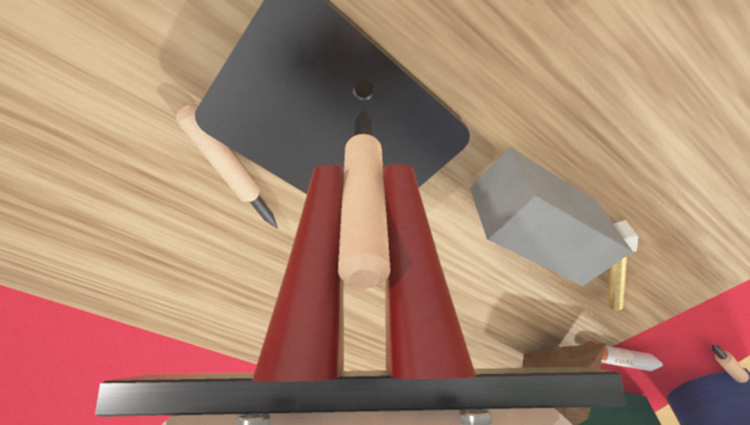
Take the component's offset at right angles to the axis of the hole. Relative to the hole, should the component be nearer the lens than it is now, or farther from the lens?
Farther

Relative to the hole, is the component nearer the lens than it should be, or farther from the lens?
Nearer

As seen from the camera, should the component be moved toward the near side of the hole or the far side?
far
